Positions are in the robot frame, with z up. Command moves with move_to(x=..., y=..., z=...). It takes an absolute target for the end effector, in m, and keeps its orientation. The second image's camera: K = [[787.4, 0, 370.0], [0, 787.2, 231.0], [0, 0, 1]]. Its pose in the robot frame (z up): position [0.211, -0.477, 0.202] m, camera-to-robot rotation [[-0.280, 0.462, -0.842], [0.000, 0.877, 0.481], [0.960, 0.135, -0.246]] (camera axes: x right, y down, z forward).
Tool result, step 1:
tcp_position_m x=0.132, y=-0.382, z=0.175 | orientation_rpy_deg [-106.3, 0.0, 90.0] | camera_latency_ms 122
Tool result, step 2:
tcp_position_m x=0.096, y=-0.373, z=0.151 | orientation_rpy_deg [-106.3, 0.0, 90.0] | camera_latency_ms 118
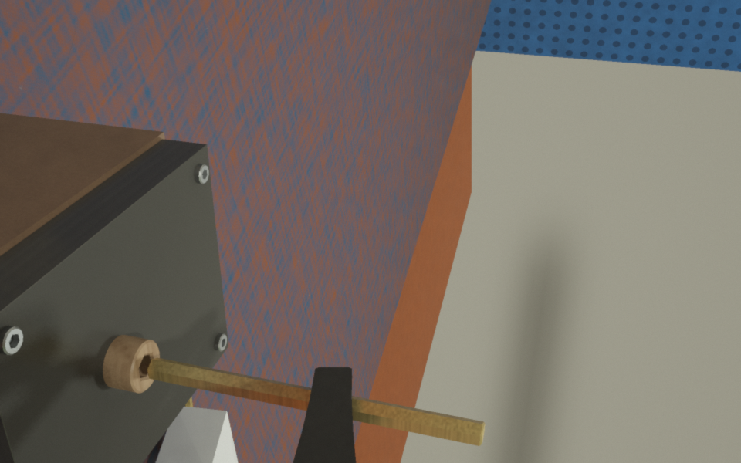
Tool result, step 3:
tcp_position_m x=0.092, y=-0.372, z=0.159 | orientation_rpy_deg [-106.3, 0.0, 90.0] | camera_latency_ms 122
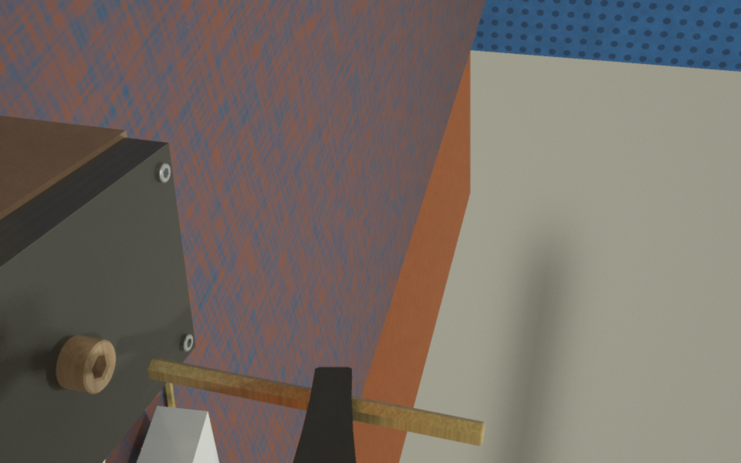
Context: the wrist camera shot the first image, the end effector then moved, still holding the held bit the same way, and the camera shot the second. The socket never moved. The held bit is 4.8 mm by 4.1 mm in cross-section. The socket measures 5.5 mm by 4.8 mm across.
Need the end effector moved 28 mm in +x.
move_to(x=0.120, y=-0.372, z=0.159)

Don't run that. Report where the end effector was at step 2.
x=0.096, y=-0.373, z=0.151
